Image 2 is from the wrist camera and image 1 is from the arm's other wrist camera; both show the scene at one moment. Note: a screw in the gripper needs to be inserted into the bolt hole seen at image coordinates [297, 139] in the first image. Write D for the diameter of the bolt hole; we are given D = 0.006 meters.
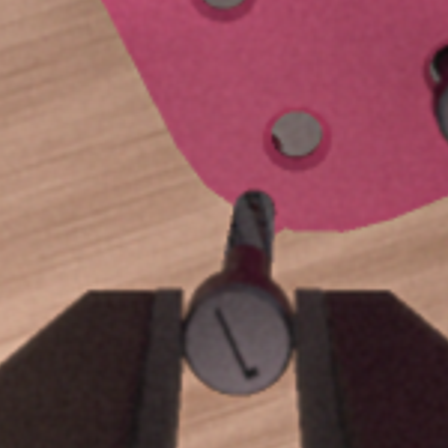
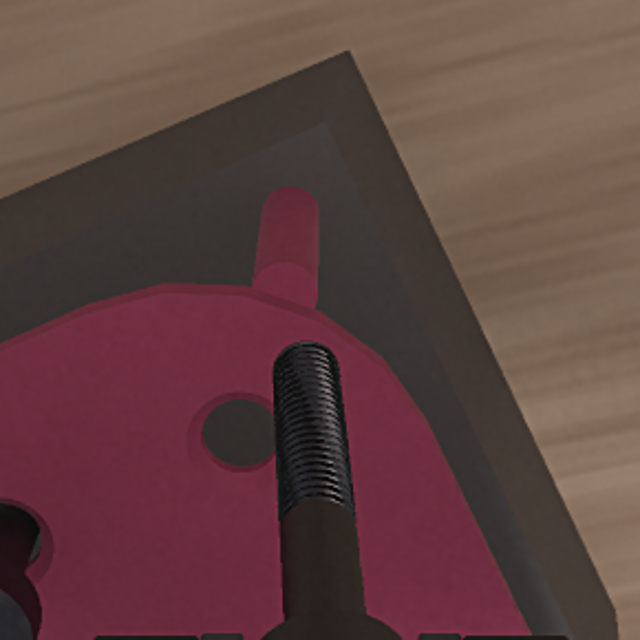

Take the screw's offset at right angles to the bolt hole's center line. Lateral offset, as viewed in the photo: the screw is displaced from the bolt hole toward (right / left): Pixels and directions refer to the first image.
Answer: Left
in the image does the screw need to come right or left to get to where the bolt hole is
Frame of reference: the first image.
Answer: right
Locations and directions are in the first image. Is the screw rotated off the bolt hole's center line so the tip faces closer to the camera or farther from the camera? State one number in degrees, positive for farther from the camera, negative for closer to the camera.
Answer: 10
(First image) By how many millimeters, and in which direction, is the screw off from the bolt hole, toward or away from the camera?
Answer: 6.9 mm away from the camera
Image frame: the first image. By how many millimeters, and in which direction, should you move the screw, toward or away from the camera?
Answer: 6.9 mm toward the camera
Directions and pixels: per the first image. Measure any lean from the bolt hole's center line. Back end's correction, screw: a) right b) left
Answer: a
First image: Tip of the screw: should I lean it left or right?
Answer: Left.
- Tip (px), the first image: (254, 209)
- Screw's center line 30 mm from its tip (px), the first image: (240, 319)
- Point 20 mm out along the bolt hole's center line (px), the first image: (308, 225)
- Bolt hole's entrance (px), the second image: (240, 442)
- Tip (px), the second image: (305, 368)
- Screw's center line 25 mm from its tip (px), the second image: (324, 607)
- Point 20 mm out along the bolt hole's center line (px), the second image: (223, 583)
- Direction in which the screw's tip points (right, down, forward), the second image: [-0.06, -0.38, 0.92]
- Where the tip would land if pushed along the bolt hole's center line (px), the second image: (306, 351)
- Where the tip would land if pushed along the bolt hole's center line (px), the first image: (254, 196)
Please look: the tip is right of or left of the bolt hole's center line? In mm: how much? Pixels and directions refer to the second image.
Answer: Right, 4.4 mm
